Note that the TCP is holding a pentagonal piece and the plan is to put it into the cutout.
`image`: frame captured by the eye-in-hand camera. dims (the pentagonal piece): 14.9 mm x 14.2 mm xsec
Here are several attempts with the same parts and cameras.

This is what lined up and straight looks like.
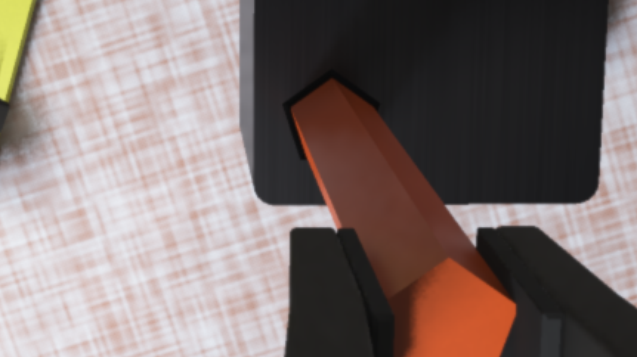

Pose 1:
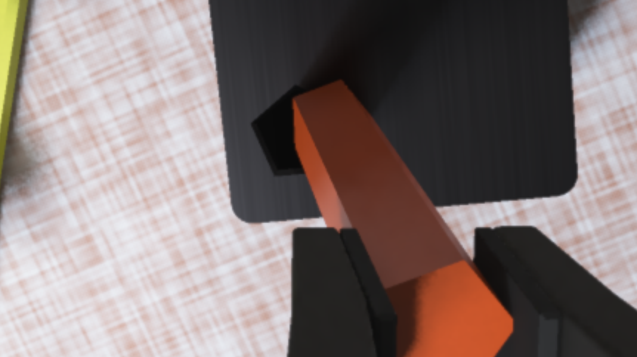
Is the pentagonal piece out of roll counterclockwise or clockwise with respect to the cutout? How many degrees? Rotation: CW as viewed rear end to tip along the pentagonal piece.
clockwise, 21°
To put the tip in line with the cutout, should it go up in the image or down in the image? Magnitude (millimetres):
down, 3.1 mm
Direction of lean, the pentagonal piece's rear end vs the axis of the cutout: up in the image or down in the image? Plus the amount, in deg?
up, 1°

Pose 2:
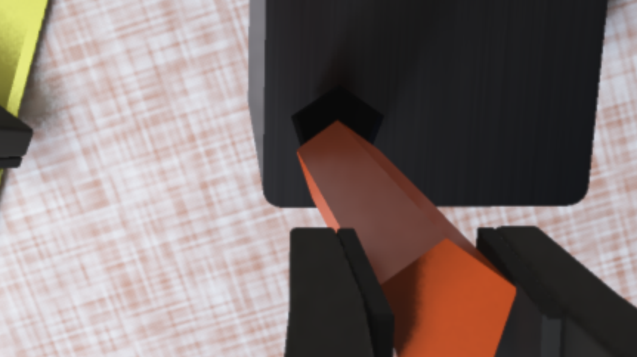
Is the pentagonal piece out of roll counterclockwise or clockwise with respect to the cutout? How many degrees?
0°
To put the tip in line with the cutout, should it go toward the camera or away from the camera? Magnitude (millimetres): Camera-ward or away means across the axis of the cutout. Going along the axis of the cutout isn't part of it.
toward, 0.6 mm
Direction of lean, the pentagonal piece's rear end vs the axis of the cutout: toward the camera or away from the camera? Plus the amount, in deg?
toward, 13°

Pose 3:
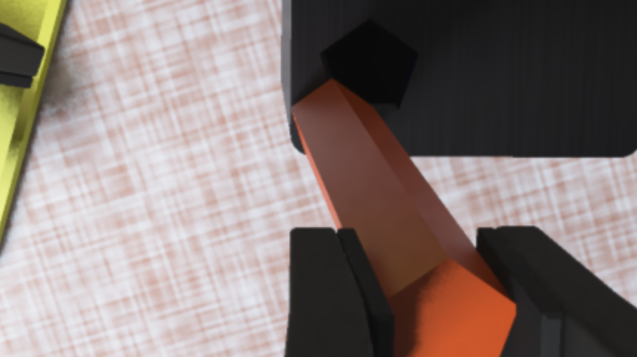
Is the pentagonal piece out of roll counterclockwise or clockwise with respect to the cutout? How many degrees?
0°
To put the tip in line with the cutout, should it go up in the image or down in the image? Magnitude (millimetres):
up, 9.3 mm
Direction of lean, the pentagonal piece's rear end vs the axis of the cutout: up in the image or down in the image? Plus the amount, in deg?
0°

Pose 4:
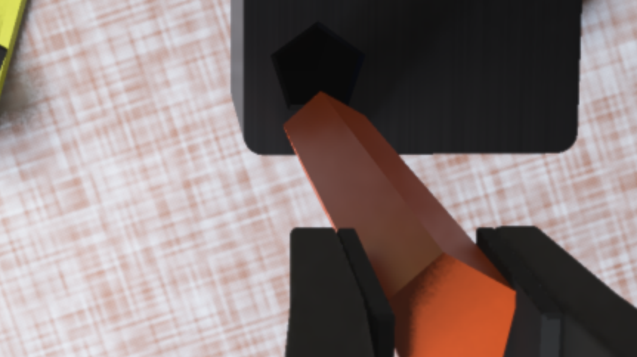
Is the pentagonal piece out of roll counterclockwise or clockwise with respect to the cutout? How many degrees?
counterclockwise, 6°
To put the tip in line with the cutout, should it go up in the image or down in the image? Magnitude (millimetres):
up, 10.2 mm
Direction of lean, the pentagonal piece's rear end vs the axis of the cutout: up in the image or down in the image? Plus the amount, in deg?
down, 1°
